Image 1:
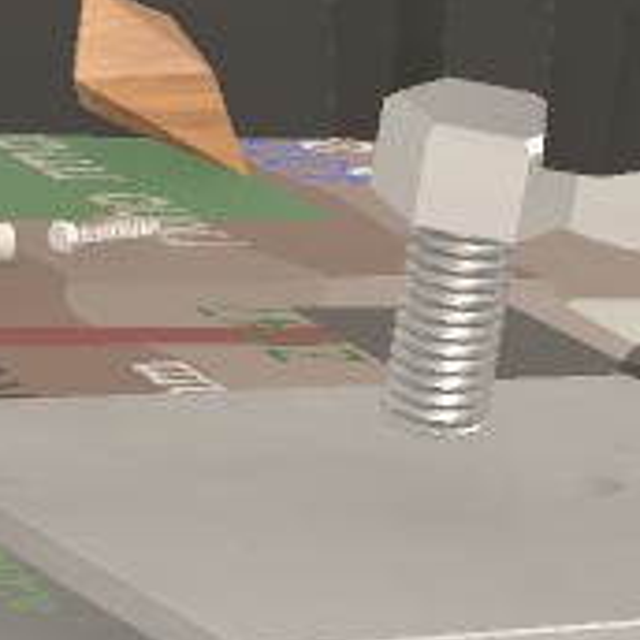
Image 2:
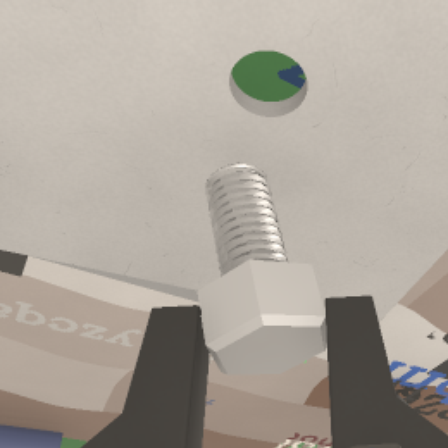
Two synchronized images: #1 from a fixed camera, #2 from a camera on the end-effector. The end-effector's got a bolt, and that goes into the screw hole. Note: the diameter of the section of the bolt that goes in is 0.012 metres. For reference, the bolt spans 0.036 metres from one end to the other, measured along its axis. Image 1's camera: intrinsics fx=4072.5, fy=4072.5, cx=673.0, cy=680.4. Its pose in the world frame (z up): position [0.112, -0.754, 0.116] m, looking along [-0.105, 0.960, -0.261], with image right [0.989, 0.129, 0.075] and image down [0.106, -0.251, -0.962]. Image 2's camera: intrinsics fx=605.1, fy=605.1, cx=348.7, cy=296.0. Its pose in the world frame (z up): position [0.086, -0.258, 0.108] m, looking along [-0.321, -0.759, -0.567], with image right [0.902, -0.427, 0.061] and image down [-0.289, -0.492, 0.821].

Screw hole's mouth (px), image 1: (563, 482)
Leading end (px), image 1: (432, 417)
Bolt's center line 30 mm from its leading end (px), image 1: (478, 157)
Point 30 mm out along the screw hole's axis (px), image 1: (581, 215)
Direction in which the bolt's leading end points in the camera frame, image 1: [-0.19, 0.89, 0.42]
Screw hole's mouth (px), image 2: (268, 85)
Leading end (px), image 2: (236, 183)
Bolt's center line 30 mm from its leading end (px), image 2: (266, 321)
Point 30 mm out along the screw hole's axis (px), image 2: (265, 213)
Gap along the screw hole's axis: 8.1 mm
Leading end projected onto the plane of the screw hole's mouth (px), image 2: (238, 153)
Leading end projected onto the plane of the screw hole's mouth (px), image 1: (428, 490)
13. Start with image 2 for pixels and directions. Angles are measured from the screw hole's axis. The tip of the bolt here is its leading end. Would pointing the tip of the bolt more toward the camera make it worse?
Yes
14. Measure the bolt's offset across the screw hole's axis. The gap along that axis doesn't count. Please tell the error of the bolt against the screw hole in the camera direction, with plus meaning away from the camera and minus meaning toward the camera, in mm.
+16.3 mm
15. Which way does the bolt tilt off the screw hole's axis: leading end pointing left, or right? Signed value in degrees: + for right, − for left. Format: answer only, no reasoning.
-11.7
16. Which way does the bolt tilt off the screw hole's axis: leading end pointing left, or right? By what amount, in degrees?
Left, 11.7 degrees
